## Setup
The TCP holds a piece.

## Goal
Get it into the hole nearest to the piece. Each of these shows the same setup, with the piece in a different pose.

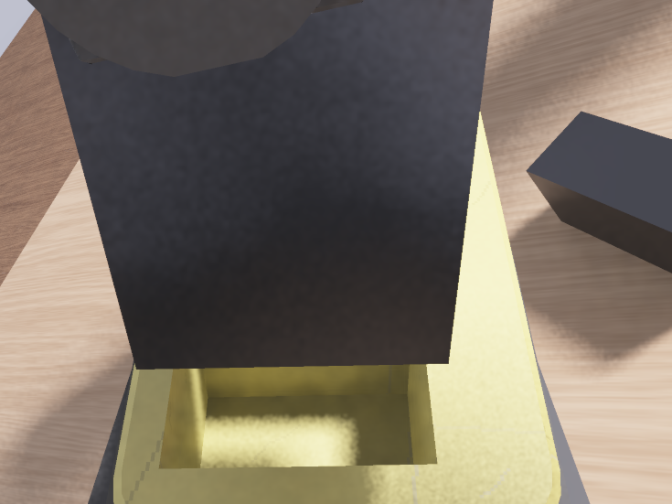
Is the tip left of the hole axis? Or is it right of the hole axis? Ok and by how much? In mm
0.1 mm right
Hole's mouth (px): (299, 361)
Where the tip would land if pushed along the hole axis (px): (300, 361)

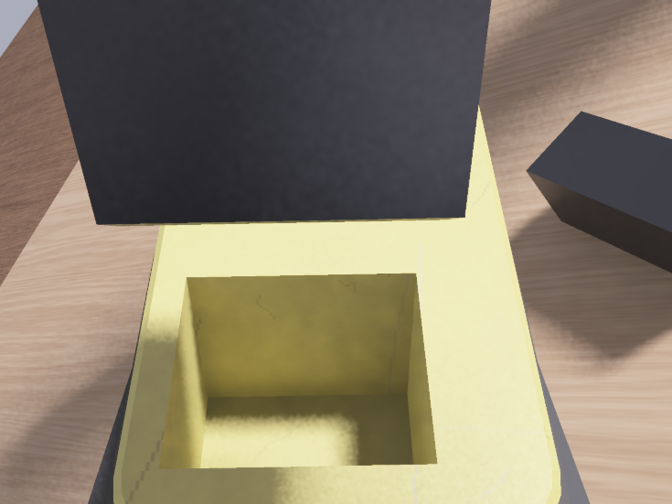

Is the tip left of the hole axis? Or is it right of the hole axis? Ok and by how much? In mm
0.0 mm
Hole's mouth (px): (299, 361)
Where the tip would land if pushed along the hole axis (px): (299, 361)

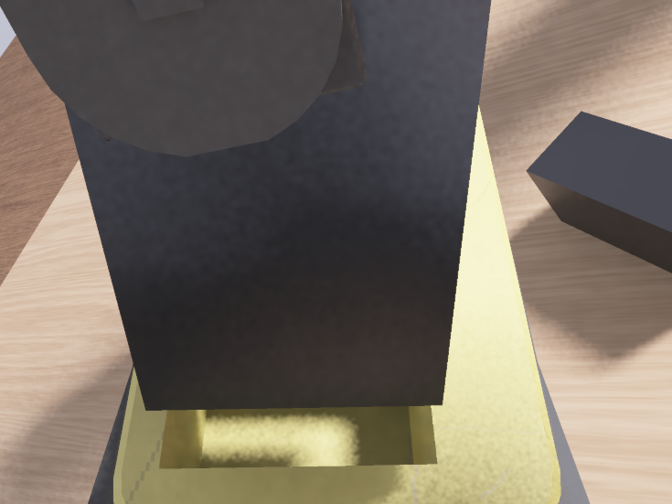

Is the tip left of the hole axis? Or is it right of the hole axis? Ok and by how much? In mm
0.0 mm
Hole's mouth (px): (299, 361)
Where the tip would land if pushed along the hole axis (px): (299, 361)

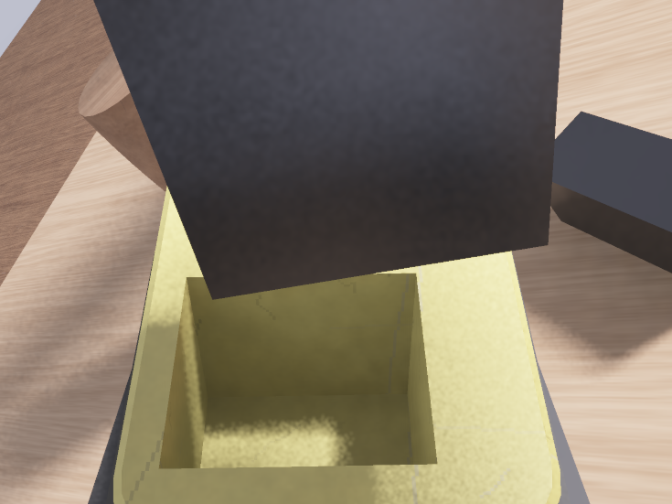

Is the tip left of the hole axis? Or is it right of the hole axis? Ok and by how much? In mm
5.8 mm right
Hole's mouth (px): (299, 361)
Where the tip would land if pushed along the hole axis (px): (359, 350)

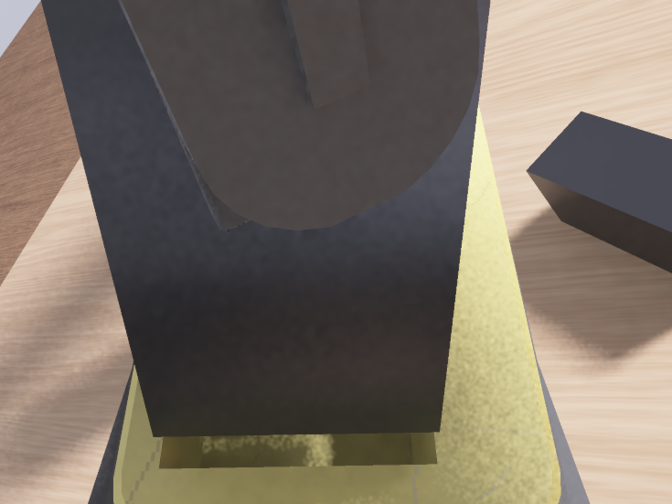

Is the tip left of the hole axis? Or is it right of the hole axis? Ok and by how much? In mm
0.0 mm
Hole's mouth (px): (299, 361)
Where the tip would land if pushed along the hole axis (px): (300, 361)

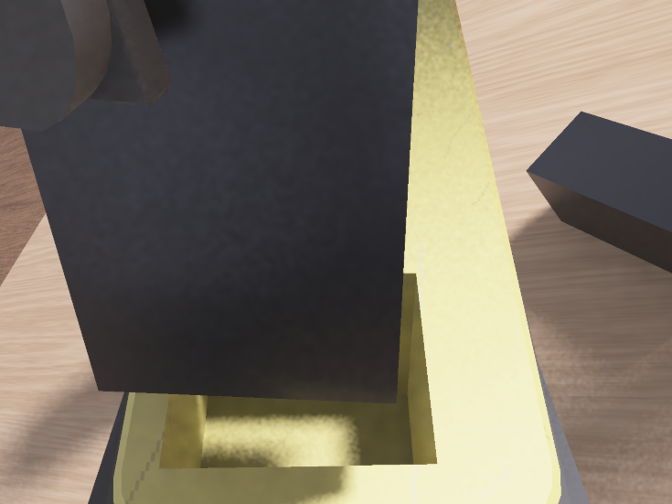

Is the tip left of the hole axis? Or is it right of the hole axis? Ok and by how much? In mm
2.8 mm left
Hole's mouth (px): (299, 361)
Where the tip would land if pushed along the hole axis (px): (270, 361)

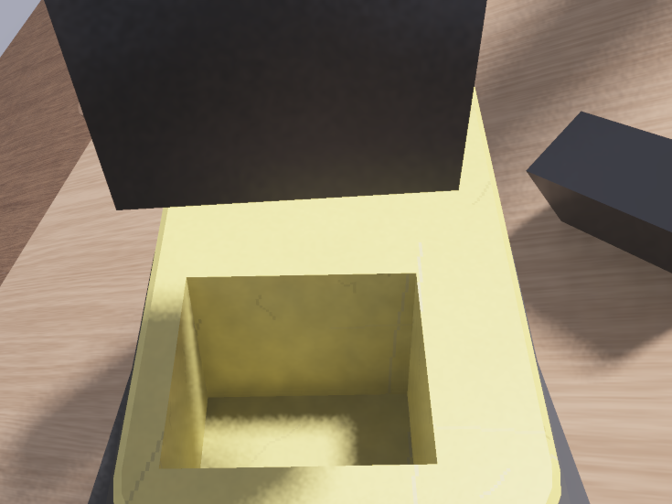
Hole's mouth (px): (299, 361)
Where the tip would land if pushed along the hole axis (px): (297, 328)
